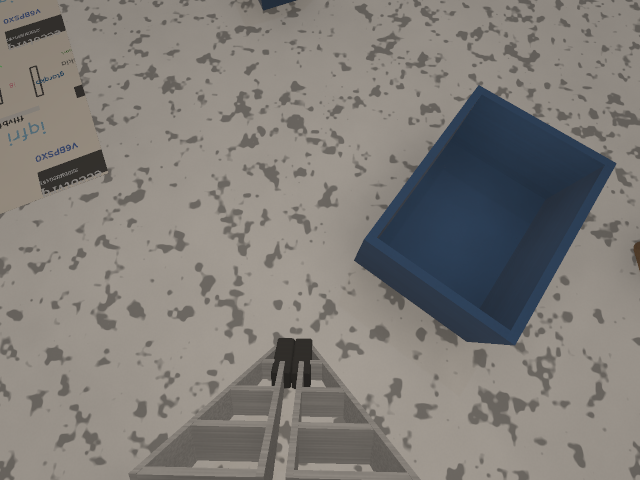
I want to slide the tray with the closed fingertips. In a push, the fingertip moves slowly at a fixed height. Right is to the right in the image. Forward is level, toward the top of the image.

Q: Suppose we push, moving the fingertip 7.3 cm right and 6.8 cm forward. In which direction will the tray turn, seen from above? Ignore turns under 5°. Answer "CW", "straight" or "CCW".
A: CW

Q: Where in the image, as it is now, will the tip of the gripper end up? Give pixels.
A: (455, 190)

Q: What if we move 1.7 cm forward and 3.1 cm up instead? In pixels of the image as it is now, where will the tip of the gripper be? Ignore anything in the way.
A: (289, 295)

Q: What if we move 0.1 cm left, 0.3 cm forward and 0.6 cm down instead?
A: (293, 336)

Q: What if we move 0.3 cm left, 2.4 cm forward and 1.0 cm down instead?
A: (291, 289)
